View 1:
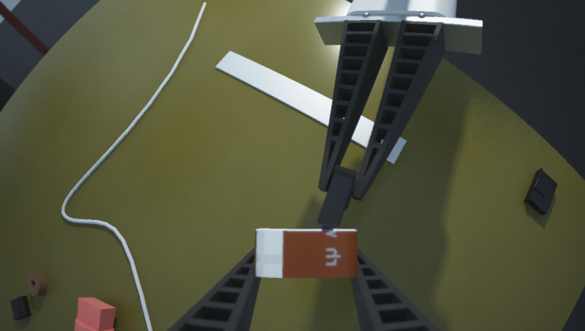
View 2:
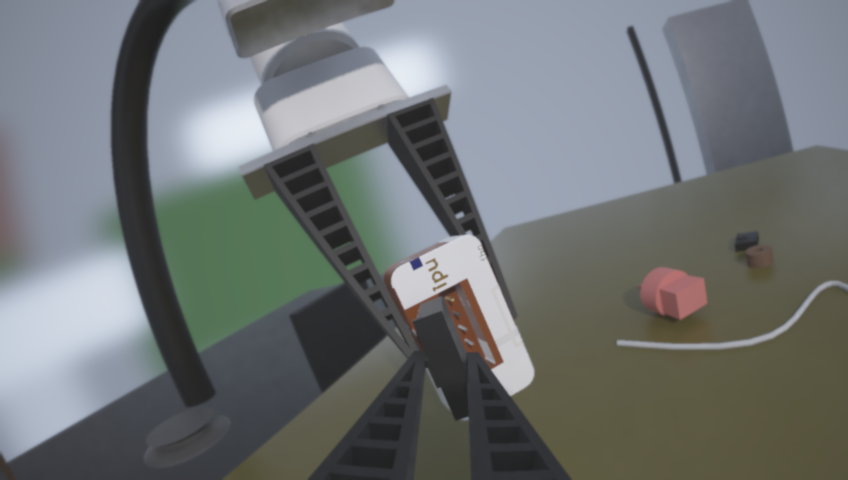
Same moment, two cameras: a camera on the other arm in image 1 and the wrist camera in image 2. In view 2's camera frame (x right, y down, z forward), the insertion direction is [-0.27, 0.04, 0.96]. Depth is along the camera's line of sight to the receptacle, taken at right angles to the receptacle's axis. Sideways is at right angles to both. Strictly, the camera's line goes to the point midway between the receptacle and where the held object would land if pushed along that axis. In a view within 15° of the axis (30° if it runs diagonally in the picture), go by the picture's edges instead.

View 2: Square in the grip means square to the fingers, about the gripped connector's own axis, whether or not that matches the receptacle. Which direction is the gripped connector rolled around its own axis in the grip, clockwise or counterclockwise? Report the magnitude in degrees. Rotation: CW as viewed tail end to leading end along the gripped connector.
23° counterclockwise
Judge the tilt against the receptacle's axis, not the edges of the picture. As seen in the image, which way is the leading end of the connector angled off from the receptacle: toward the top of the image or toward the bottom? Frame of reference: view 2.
top
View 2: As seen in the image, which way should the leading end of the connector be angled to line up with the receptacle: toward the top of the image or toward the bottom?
bottom
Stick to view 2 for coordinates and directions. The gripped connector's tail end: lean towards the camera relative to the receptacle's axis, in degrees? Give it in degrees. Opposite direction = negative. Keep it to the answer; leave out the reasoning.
12
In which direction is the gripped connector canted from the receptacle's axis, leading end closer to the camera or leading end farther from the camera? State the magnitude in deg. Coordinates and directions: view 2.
12° farther
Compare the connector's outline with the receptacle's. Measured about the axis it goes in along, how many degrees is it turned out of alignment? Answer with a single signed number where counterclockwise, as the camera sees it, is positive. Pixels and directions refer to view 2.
-2 degrees
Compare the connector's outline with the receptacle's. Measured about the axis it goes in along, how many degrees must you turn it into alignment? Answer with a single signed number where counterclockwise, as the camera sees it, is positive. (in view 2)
+2 degrees
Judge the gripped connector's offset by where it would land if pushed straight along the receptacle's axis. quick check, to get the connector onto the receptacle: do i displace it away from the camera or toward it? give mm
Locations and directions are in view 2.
away from the camera, 4.7 mm
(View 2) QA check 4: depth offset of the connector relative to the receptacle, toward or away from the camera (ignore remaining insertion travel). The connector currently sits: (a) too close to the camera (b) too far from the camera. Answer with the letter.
a
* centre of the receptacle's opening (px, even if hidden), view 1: (306, 233)
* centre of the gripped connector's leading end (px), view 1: (326, 228)
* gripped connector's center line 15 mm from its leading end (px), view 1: (337, 195)
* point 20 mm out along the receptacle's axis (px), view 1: (306, 187)
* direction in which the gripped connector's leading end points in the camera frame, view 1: [-0.34, 0.91, -0.23]
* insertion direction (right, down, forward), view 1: [-0.01, 0.96, -0.28]
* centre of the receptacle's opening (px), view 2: (467, 330)
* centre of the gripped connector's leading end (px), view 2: (449, 343)
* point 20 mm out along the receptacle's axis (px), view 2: (490, 341)
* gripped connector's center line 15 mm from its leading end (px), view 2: (448, 358)
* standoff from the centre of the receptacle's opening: 2.2 mm
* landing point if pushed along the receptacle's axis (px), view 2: (447, 341)
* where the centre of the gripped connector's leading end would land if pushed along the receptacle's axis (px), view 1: (326, 233)
